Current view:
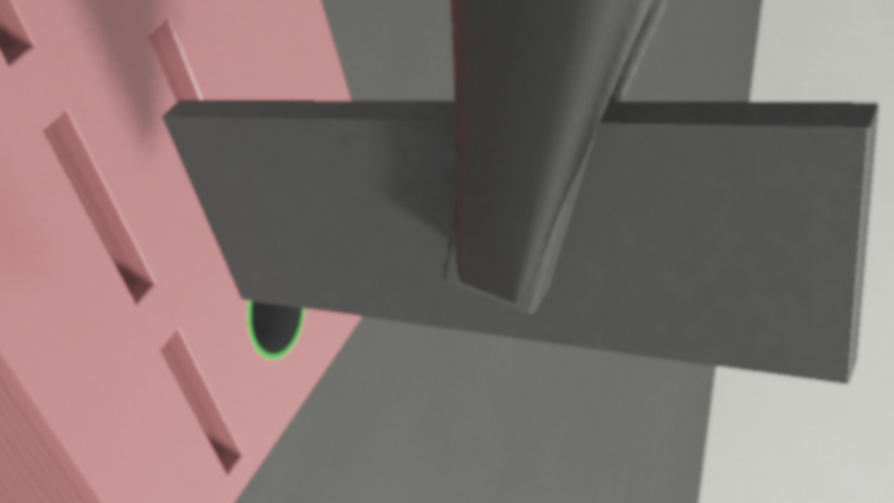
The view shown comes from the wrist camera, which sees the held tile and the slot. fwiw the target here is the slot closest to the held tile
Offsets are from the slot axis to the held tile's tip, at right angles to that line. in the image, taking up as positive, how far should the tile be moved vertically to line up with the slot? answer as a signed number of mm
-1.8 mm
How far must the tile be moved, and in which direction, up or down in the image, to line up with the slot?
1.8 mm down
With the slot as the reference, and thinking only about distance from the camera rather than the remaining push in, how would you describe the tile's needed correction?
Further from the camera
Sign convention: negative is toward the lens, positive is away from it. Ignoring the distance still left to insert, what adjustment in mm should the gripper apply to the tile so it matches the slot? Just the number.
1.2
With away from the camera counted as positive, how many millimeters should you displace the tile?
1.2 mm
